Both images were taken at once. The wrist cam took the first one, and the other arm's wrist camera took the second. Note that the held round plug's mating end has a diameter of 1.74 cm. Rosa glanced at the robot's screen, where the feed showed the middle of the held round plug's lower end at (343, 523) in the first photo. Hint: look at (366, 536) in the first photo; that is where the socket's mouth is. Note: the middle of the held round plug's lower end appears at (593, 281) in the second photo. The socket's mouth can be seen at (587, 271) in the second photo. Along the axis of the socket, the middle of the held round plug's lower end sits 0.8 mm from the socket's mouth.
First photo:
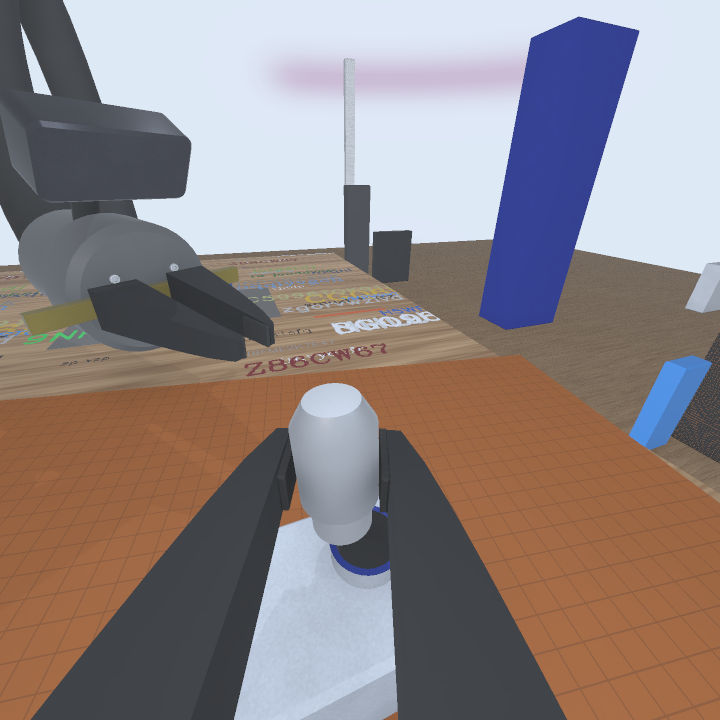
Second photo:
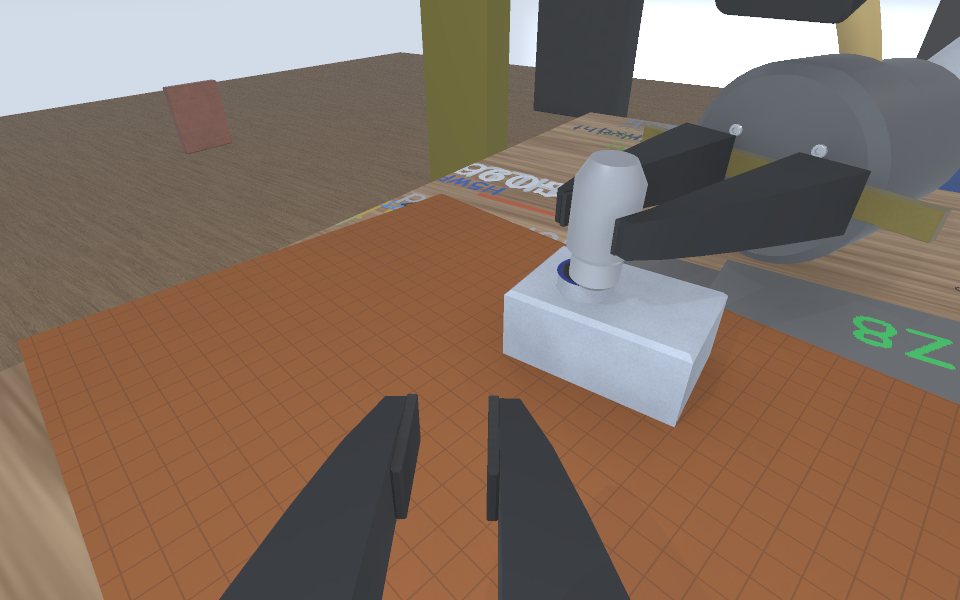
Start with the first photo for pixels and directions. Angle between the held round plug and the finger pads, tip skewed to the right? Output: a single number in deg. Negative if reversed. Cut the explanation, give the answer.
3
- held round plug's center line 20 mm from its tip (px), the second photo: (602, 230)
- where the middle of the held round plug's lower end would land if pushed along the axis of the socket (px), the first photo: (343, 524)

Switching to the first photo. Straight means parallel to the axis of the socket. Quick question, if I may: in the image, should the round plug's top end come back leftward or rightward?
It should come back 3° rightward.
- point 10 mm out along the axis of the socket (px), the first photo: (367, 513)

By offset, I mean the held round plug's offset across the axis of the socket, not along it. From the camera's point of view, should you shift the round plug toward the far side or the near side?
The near side

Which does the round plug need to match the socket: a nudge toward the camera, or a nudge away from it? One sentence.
It needs a nudge toward the camera.
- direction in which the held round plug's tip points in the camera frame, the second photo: [-0.02, 0.81, 0.58]
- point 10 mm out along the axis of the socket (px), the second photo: (590, 247)

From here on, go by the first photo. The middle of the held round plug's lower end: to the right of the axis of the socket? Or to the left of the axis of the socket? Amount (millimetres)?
left, 6.9 mm

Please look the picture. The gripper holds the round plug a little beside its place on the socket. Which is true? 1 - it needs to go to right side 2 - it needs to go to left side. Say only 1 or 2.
1
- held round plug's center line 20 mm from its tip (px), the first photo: (338, 473)
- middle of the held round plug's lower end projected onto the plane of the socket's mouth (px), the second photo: (592, 283)

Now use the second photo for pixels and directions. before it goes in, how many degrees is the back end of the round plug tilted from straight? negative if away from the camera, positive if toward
+2°

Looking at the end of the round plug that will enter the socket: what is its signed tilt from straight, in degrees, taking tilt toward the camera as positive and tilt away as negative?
-2°
